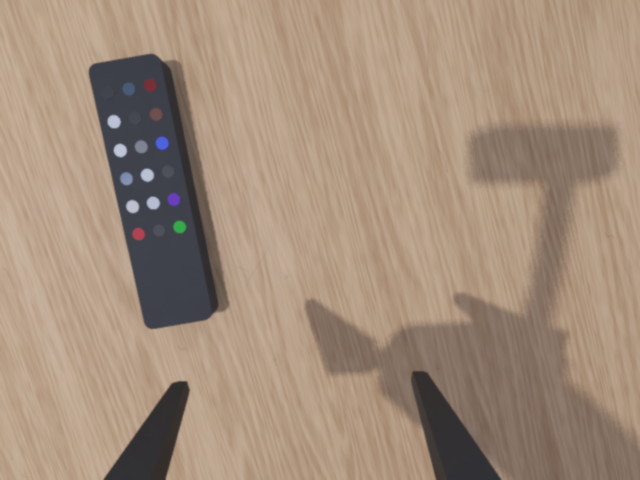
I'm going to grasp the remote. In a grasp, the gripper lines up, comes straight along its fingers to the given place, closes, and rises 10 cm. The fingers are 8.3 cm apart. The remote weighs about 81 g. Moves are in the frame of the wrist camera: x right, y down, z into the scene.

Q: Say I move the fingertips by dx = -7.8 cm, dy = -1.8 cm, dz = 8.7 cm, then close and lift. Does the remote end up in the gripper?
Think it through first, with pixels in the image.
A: Open fingertips: (106, 301) and (246, 295)
Their height above the table: 1.2 cm
Way in: clear.
The fingers overlap it by 0.6 cm from their tips.
Width at the pads: 4.1 cm
Once gripped, the pads press on it about 10° from head-on.
Weight: about 81 g
Center of mass: (157, 196)
The pads can hold that.
Answer: Yes.
